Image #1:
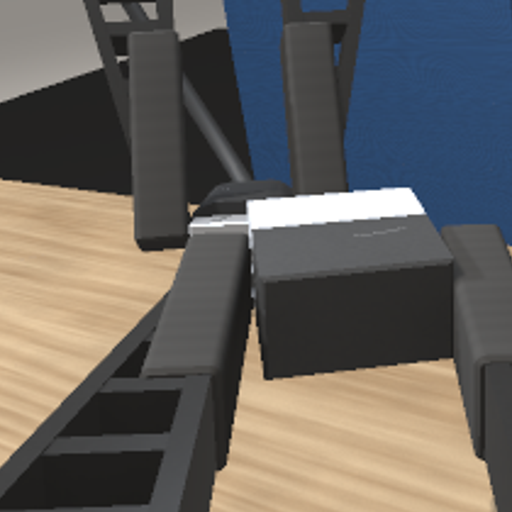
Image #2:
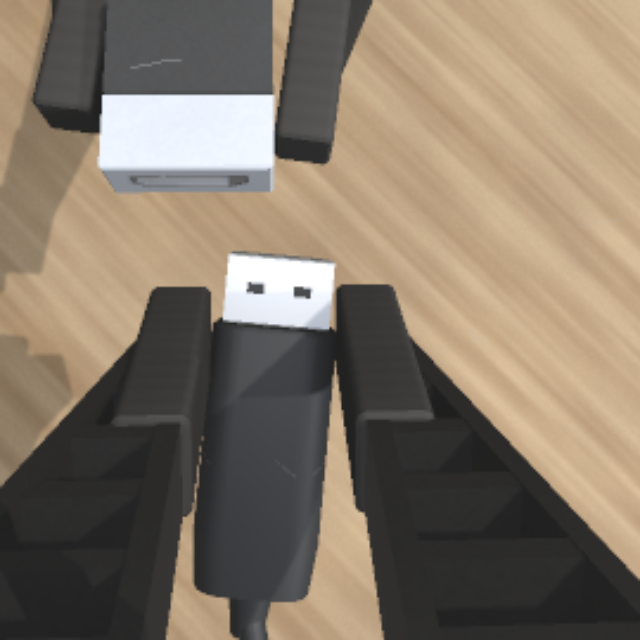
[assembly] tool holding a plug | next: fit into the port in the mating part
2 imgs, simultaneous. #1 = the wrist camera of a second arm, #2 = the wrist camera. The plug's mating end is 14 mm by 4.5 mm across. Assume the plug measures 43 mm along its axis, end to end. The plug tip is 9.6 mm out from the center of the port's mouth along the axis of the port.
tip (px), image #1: [238, 237]
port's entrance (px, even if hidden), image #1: [330, 236]
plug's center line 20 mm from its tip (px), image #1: [246, 219]
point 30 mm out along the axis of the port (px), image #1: [305, 165]
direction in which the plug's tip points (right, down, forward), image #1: [0.07, -0.05, -1.00]
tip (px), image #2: [282, 256]
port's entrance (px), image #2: [190, 181]
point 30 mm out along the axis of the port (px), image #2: [184, 417]
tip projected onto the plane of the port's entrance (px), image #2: [281, 186]
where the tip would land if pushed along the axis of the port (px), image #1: [241, 266]
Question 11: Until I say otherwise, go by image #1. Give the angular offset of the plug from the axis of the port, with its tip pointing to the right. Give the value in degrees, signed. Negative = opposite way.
-3
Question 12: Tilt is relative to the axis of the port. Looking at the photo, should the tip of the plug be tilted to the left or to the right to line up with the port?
To the right.
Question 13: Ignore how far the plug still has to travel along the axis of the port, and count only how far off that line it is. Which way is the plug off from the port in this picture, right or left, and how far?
Left, 12.6 mm
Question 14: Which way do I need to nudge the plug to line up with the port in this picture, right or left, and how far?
Right, 12.6 mm
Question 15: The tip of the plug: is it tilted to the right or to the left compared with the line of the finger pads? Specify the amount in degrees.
left, 6°
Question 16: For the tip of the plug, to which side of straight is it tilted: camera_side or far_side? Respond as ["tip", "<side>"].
["tip", "camera_side"]
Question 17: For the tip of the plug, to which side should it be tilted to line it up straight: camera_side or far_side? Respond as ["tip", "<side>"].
["tip", "far_side"]
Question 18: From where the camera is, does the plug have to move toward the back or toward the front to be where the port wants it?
front
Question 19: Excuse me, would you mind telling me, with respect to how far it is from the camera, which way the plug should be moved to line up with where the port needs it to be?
Nearer the camera
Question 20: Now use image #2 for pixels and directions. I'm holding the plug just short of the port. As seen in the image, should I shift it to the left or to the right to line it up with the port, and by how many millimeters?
To the left, 12.3 mm
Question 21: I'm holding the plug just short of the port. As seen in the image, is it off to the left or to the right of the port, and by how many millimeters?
To the right, 12.3 mm
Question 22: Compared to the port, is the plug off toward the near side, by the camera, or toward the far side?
Toward the far side, 2.6 mm.
